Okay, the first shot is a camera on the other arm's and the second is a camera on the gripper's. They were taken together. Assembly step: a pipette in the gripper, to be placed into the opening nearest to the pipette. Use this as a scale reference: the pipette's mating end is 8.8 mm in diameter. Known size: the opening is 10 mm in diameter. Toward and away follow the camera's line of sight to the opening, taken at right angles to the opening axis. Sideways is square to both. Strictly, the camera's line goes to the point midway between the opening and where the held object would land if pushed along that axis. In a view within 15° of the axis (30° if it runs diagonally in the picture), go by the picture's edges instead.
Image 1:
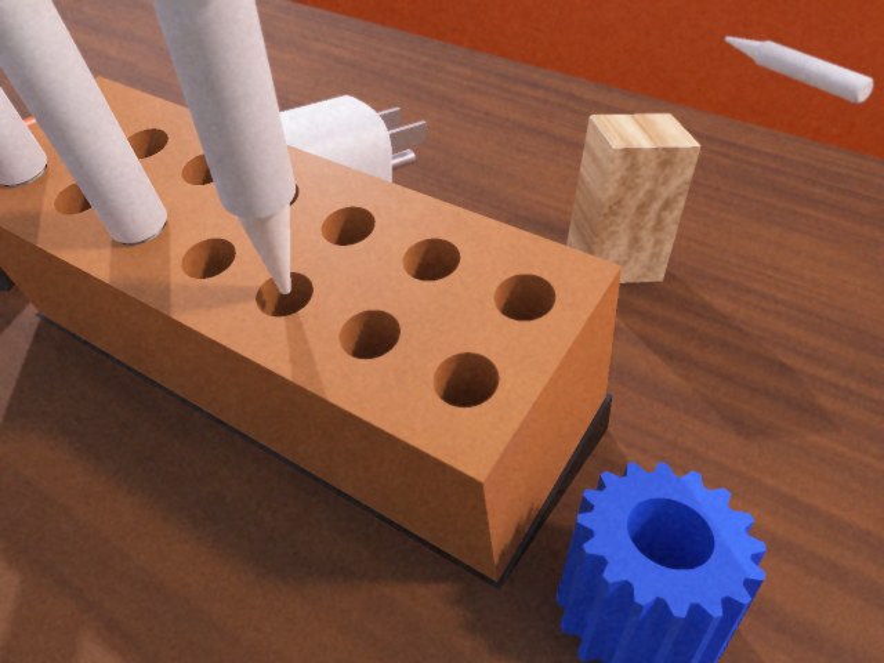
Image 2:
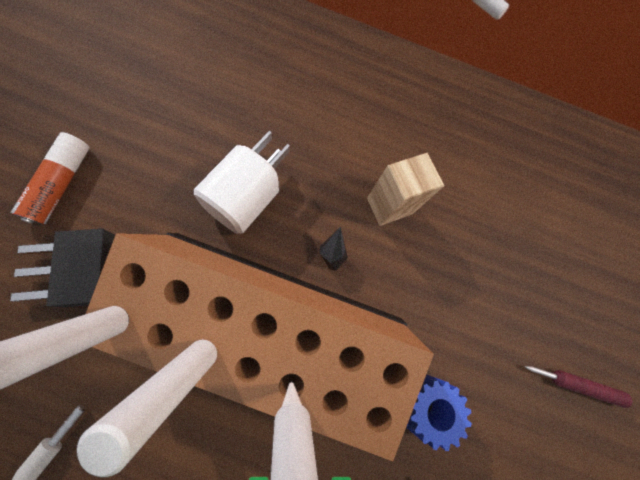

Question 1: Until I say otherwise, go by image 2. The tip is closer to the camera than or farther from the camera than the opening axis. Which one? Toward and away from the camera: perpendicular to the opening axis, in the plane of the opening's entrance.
closer

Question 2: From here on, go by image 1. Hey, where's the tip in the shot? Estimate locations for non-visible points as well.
(285, 290)

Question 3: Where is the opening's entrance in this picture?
(284, 293)

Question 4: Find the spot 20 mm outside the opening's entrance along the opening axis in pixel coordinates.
(247, 207)

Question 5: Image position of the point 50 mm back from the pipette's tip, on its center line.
(209, 21)

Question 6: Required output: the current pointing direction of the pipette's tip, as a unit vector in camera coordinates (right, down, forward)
[0.00, 0.58, 0.81]

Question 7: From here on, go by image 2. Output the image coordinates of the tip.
(291, 384)

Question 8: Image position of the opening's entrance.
(291, 386)

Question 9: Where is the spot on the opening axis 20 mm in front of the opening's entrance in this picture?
(285, 416)

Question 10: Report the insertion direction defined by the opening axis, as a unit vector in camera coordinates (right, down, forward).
[0.00, 0.00, 1.00]

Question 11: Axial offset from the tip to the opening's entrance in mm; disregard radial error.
0 mm

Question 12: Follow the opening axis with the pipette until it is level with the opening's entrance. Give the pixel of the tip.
(291, 384)

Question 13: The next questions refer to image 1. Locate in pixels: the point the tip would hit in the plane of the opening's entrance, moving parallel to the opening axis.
(285, 291)
